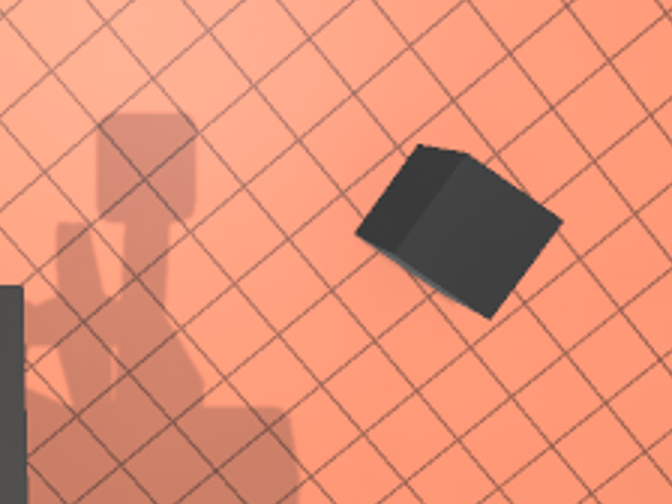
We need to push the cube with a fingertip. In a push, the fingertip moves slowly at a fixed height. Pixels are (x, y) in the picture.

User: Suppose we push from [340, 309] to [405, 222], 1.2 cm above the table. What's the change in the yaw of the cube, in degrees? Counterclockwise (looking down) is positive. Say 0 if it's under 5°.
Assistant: -24
